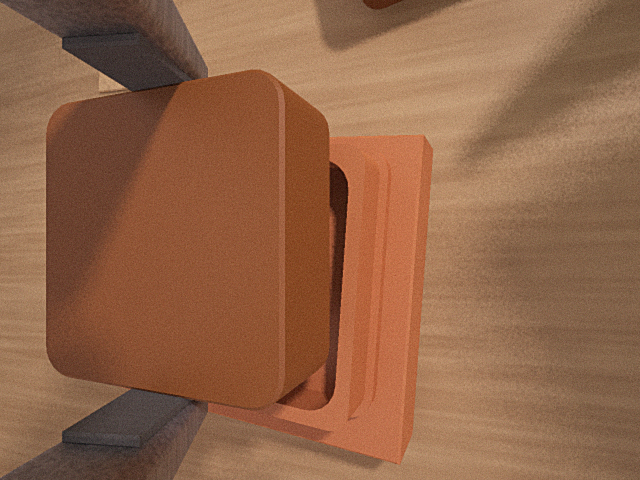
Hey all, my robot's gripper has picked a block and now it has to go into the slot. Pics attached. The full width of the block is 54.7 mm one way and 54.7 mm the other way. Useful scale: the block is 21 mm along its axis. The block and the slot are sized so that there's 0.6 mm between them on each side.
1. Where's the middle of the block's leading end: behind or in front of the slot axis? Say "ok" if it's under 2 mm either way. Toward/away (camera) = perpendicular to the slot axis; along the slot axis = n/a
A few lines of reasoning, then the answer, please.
Leading end at [216, 240], slot at [232, 275]
Gap along the axis ≈ 7.2 mm
Pushed straight in, it lands at [234, 240]
Its miss has a component of 4.5 px toward the viewer
Scale that way ≈ 3.51 px/mm
Offset = 4.5 / 3.51 = 1.3 mm
Answer: ok
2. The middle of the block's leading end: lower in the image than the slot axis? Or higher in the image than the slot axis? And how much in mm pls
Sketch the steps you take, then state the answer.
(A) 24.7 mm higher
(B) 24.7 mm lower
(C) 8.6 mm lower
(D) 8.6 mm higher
Leading end at [216, 240], slot at [232, 275]
Gap along the axis ≈ 7.2 mm
Pushed straight in, it lands at [234, 240]
Its miss has a component of 35.6 px toward the top of the picture
Scale that way ≈ 4.15 px/mm
Offset = 35.6 / 4.15 = 8.6 mm
Answer: D
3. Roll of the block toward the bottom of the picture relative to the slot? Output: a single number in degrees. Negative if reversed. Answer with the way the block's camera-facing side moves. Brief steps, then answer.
Across its leading end, its midline runs from [216, 121] to [216, 358]
Matched to the slot, that would run from [223, 120] to [209, 357]
So it's rolled about 4° toward the top of the picture
Answer: -4
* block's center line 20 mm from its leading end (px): [148, 240]
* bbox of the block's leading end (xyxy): [127, 106, 327, 373]
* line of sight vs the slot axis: 35°
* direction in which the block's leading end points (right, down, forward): [0.38, 0.00, 0.92]
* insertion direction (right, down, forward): [0.38, 0.00, 0.92]
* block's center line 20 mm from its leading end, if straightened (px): [148, 240]
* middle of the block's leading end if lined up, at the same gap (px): [214, 278]
